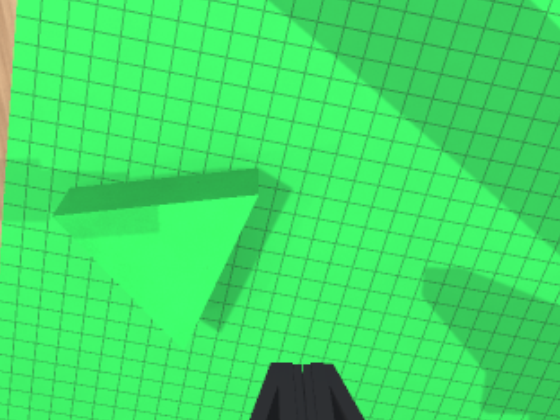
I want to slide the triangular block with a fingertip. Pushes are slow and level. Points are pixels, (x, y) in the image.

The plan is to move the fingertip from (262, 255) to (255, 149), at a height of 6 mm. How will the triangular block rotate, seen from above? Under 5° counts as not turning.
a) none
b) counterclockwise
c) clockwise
b
